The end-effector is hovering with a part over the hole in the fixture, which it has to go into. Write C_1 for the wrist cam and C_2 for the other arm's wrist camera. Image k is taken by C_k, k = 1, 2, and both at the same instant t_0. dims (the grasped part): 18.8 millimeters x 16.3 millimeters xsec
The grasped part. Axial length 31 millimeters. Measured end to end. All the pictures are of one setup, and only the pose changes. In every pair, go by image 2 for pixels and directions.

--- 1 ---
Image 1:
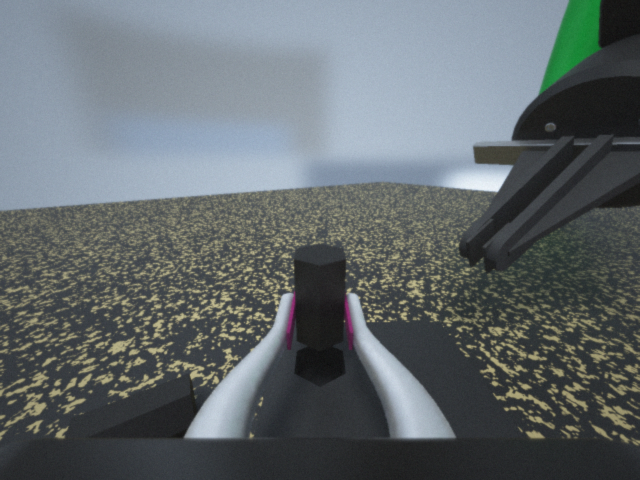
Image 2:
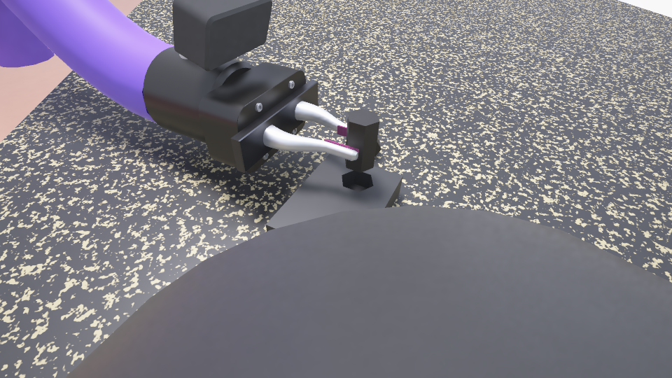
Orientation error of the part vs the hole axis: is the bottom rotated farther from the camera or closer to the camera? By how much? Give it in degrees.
0°

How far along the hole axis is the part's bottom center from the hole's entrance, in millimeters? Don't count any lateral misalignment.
13.8 mm

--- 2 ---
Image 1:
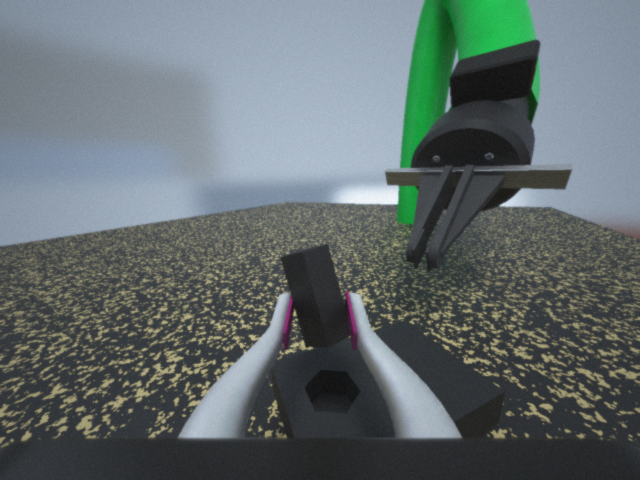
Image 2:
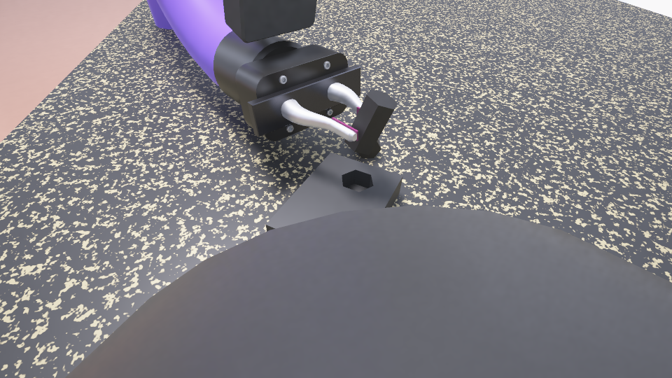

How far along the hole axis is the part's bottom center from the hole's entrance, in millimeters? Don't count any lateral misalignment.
25.6 mm
